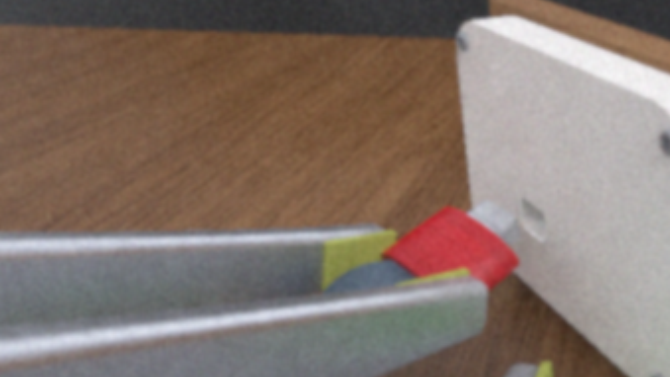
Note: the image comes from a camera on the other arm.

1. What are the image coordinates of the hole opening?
(532, 220)
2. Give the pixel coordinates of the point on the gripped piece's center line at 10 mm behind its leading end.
(469, 244)
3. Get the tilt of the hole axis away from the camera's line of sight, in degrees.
65.2
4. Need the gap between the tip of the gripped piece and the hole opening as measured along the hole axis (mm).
6
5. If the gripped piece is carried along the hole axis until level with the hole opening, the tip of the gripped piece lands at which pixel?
(524, 211)
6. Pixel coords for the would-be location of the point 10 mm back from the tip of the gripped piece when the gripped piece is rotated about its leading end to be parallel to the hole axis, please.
(462, 231)
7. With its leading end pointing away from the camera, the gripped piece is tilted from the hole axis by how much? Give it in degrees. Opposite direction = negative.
2.9
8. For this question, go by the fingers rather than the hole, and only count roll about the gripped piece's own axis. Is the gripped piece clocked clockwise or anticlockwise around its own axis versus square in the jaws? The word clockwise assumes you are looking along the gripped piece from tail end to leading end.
Clockwise
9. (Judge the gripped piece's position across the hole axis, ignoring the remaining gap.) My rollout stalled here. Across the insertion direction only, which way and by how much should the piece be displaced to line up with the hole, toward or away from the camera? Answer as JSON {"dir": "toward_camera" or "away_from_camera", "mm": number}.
{"dir": "toward_camera", "mm": 3}
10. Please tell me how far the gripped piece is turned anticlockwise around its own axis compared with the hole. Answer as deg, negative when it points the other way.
-11.7
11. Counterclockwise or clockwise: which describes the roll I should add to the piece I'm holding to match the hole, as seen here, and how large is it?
Counterclockwise, 11.7°.
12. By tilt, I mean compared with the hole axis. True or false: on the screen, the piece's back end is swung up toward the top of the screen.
False
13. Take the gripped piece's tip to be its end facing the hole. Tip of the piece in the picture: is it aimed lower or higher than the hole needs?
higher
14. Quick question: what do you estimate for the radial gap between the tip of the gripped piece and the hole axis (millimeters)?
3
